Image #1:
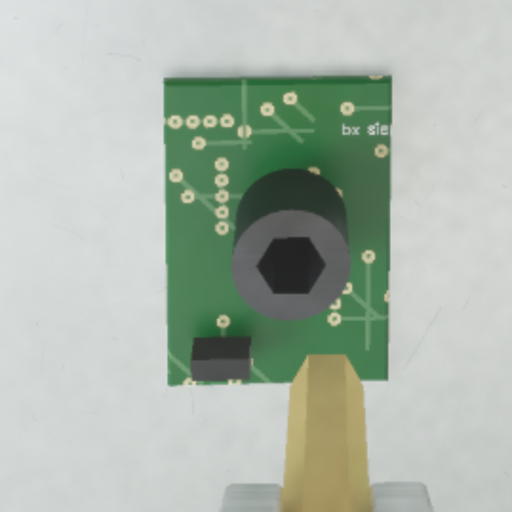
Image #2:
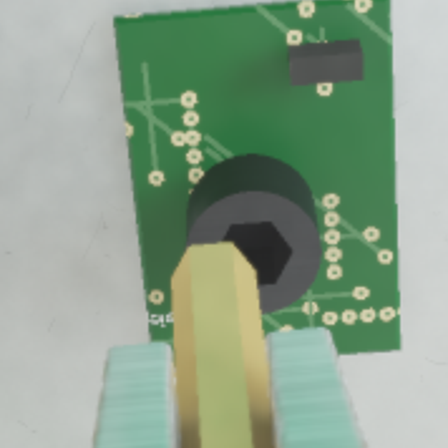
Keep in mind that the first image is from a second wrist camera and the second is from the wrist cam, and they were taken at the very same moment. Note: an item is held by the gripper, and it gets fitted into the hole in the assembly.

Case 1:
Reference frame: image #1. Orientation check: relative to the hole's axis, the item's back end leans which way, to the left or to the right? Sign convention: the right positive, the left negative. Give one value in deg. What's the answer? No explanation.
-2
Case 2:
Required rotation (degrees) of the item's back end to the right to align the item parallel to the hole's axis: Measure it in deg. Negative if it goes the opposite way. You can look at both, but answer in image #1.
2
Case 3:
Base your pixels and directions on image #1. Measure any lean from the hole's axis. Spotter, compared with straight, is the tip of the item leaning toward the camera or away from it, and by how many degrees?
Away from the camera, 8°
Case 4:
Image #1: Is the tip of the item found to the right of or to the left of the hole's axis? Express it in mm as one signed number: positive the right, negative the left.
3.9
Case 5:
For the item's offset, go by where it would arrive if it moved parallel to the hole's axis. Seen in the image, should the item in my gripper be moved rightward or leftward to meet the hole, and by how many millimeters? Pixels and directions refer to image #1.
Leftward, 3.9 mm
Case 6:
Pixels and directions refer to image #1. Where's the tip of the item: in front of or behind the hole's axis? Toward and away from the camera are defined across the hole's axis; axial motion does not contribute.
Behind
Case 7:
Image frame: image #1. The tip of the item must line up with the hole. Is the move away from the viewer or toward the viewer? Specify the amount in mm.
5.6 mm toward
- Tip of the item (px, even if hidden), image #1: [326, 384]
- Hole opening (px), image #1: [291, 265]
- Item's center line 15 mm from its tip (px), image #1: [326, 461]
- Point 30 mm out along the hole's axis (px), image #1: [291, 431]
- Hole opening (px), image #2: [253, 254]
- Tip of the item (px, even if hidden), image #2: [212, 272]
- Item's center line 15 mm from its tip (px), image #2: [220, 362]
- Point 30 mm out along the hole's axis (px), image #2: [261, 391]
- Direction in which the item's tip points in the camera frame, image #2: [-0.02, -0.59, 0.81]
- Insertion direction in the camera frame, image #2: [0.03, -0.47, 0.88]
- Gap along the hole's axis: 15.2 mm
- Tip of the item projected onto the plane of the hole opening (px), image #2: [212, 211]
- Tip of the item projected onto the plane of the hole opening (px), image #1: [323, 305]
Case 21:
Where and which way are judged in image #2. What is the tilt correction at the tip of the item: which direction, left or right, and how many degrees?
Right, 2°
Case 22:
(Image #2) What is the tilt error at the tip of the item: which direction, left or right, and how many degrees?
Left, 2°
